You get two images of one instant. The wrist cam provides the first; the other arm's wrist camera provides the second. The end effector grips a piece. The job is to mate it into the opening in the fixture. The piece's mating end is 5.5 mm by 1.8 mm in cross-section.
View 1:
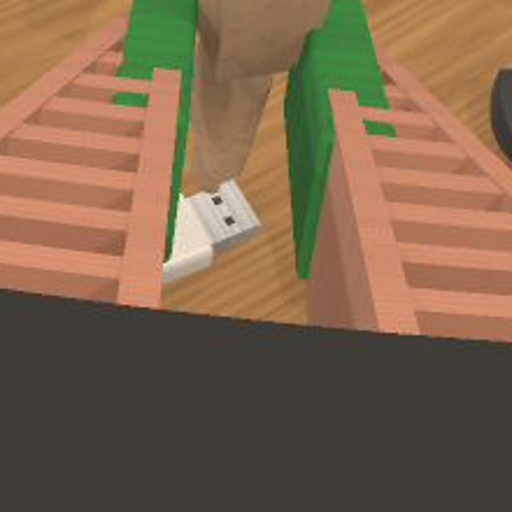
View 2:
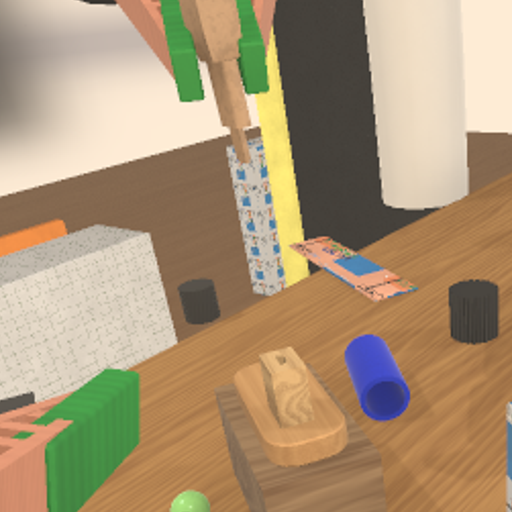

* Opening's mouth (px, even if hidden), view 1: (164,379)
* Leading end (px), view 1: (200,178)
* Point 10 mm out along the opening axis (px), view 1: (169,350)
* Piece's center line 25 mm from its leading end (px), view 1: (244,26)
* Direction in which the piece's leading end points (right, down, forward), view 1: [-0.16, 0.66, 0.74]
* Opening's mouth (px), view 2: (281,359)
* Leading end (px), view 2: (245,162)
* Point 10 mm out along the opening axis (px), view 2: (275,326)
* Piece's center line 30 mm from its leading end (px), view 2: (211,21)
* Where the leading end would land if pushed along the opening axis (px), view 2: (280,360)
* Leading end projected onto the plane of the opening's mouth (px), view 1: (165,378)
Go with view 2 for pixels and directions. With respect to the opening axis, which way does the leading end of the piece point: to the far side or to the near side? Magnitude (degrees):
Far side, 1°
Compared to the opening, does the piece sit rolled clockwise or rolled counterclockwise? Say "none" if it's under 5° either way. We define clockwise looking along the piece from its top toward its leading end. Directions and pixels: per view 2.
Counterclockwise
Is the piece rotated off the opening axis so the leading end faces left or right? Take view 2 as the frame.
Right
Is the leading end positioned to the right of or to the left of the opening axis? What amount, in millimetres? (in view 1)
0 mm
